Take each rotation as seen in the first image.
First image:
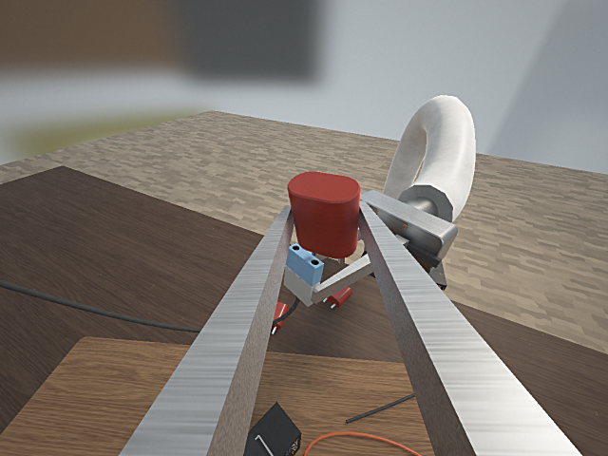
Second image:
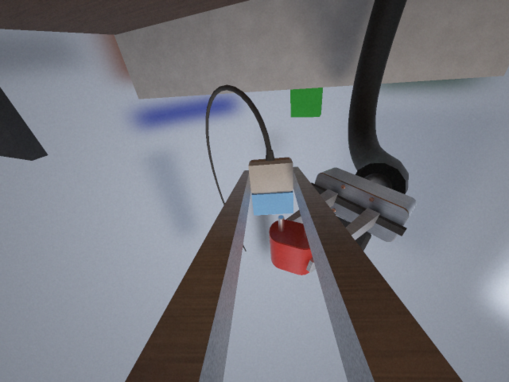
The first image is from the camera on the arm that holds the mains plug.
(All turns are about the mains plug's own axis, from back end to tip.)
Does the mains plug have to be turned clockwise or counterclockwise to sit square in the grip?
Counterclockwise
